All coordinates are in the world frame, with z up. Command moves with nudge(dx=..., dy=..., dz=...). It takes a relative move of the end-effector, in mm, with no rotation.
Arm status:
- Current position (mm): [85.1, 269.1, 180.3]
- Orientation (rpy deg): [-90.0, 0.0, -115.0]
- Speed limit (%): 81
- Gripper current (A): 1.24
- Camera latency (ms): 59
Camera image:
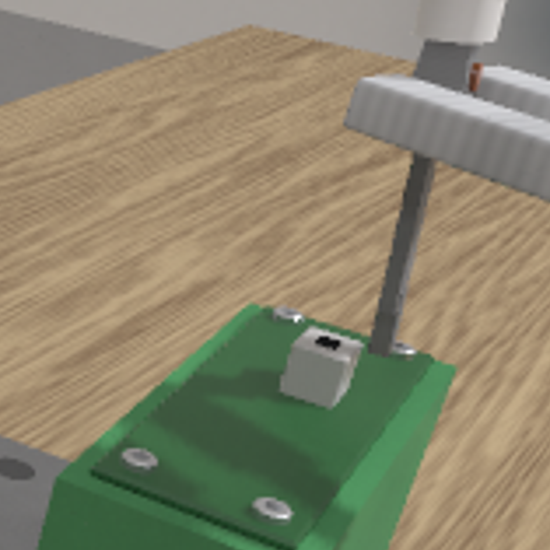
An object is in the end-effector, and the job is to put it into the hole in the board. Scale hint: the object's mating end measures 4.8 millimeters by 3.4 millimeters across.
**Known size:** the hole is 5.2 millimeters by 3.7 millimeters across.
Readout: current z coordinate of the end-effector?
180.3

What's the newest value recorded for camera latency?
59 ms

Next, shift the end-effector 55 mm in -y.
nudge(dx=0.0, dy=-55.0, dz=0.0)
